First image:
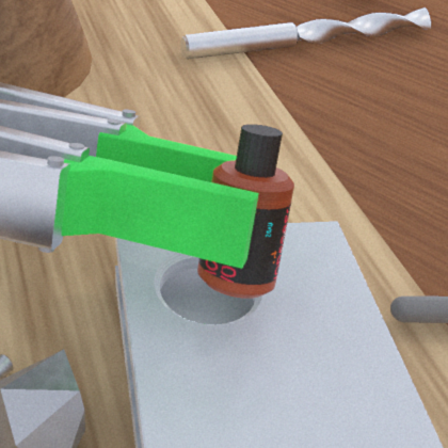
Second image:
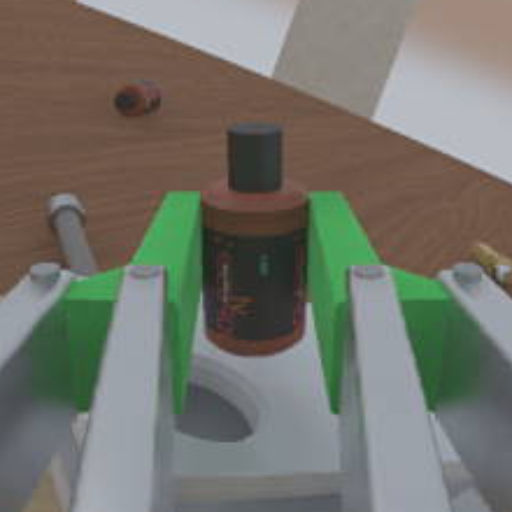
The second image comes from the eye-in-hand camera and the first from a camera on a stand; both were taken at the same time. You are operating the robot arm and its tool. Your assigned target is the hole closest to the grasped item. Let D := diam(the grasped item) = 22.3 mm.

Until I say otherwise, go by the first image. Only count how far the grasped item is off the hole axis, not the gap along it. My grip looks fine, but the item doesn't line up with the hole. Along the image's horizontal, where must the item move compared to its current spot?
To the left of it.
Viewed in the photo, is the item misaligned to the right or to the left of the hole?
Right
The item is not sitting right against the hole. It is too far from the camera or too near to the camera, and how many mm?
Too near to the camera, by 10.2 mm.
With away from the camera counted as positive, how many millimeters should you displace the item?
10.2 mm
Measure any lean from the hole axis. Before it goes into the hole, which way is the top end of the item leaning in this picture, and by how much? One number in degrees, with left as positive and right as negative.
-3°
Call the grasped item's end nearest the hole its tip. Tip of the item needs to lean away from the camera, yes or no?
Yes
